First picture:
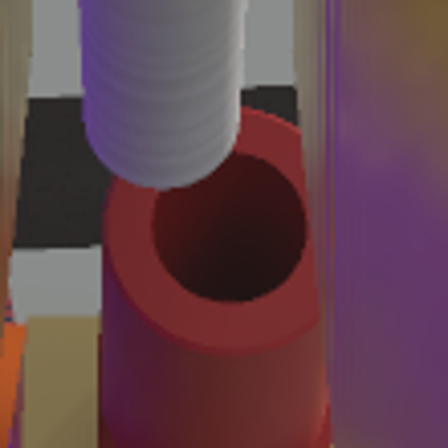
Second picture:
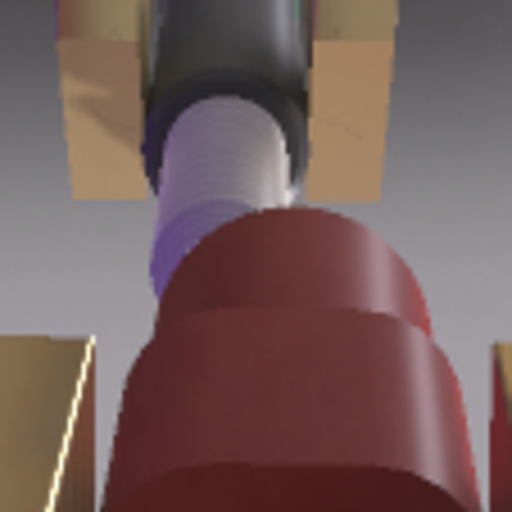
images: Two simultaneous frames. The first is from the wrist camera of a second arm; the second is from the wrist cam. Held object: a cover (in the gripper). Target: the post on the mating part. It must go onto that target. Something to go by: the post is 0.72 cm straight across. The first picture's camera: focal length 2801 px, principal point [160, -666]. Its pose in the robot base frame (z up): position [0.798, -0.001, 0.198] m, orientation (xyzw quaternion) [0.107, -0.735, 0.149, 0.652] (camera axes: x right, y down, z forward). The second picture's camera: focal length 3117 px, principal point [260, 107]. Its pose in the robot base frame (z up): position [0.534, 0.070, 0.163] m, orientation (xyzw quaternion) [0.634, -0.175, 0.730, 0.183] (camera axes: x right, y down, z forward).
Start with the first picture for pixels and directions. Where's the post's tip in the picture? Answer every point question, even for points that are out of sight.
[161, 125]
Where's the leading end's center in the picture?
[229, 225]
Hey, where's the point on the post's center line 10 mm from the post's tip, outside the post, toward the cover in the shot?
[161, 208]
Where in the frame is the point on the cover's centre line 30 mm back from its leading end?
[210, 422]
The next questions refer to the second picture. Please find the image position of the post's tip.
[221, 275]
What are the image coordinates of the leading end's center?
[292, 339]
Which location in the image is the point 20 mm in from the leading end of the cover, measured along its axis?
[291, 475]
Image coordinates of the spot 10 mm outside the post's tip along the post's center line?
[219, 329]
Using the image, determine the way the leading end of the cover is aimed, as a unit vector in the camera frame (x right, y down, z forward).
[0.01, -0.20, 0.98]
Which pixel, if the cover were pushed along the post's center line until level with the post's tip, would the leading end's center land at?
[289, 274]
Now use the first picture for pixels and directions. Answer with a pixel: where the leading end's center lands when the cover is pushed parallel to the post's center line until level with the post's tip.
[234, 127]
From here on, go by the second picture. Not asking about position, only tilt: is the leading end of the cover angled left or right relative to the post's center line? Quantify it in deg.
Right, 1°
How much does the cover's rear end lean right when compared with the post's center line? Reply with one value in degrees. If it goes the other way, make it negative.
-1
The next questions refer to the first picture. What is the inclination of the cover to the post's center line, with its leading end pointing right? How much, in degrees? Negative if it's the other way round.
1
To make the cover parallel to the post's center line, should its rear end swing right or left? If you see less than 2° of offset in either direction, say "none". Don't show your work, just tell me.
none
